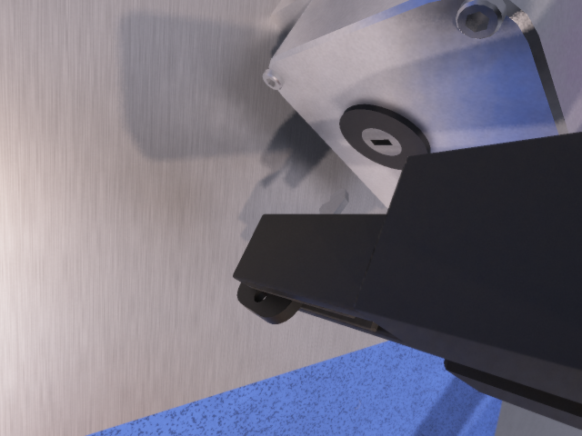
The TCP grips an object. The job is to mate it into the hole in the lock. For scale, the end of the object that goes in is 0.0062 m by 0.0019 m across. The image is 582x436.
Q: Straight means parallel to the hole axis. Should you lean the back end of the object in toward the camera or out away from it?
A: away

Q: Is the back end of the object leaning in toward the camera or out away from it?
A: toward

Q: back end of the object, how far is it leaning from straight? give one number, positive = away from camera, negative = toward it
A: -10°

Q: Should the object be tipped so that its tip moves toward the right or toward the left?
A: Its tip should move toward the left.

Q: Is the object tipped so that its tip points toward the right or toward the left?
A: Its tip points toward the right.

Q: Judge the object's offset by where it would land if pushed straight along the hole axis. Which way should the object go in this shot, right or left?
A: It should go right.

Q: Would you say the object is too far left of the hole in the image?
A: Yes

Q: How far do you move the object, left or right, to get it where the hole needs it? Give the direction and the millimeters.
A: 2 mm right

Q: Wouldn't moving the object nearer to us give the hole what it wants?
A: No
